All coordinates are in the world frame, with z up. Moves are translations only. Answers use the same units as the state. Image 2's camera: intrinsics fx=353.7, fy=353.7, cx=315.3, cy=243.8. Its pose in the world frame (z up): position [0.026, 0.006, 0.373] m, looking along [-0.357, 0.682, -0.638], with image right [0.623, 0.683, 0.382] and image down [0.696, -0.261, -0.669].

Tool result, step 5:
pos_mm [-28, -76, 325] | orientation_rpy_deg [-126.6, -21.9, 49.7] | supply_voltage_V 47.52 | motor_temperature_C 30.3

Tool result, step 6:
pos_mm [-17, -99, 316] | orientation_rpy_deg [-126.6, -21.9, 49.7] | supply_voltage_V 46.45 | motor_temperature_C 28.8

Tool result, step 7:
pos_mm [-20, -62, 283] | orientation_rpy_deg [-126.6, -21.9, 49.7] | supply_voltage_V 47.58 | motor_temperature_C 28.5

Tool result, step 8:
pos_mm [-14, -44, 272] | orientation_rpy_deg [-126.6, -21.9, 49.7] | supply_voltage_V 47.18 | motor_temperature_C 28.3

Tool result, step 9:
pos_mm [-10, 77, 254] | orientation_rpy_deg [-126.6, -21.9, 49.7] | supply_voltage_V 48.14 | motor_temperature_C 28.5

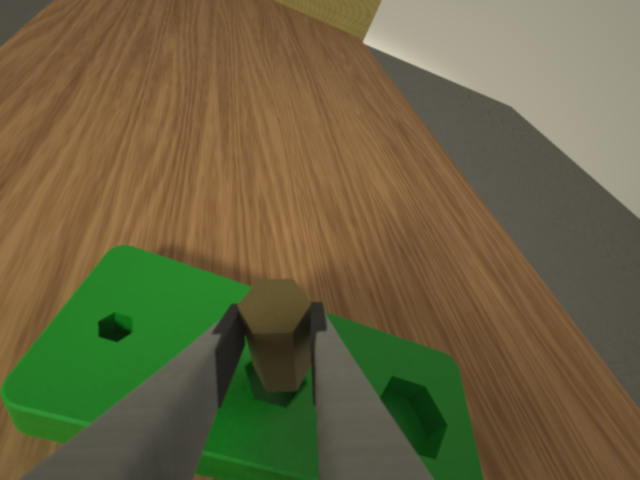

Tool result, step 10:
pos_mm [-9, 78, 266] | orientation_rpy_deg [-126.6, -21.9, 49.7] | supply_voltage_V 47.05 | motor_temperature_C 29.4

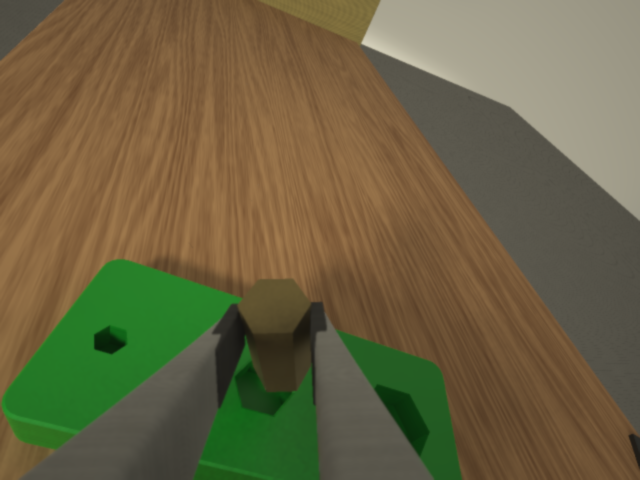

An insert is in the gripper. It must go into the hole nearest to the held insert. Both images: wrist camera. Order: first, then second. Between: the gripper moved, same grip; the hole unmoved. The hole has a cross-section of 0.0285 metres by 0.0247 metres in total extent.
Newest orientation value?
[-126.6, -21.9, 49.7]
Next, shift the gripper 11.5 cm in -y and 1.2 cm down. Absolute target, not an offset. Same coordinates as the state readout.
[-9, -37, 254]
